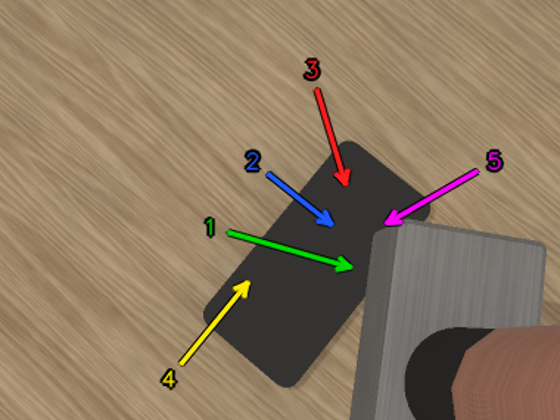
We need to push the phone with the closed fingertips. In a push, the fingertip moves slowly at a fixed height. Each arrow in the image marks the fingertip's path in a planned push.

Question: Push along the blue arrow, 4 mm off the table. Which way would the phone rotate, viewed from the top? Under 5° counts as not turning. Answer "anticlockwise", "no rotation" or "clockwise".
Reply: clockwise
